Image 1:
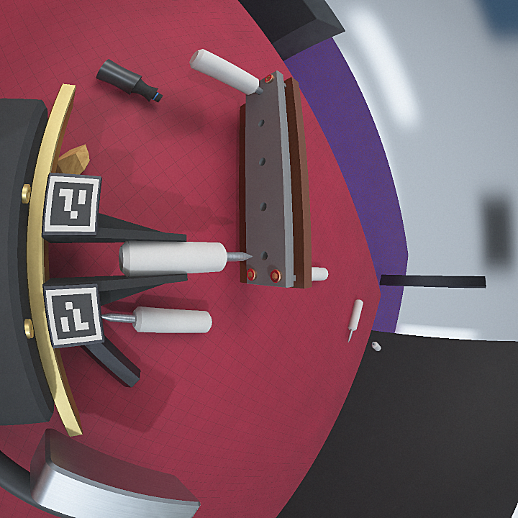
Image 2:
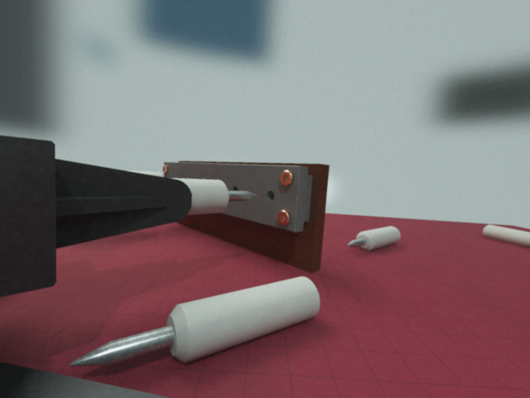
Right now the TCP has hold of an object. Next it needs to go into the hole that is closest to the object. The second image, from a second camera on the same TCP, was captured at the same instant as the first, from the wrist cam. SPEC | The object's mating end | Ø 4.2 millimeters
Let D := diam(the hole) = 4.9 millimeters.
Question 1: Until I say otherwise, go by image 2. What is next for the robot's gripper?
It's lined up and straight, so push it straight in.
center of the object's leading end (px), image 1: (251, 256)
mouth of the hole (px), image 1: (264, 255)
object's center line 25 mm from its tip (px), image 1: (208, 257)
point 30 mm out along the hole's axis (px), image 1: (215, 256)
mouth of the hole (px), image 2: (270, 195)
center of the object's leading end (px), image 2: (256, 195)
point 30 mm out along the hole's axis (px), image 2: (215, 196)
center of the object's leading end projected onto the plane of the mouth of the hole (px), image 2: (270, 195)
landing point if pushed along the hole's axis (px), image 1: (264, 256)
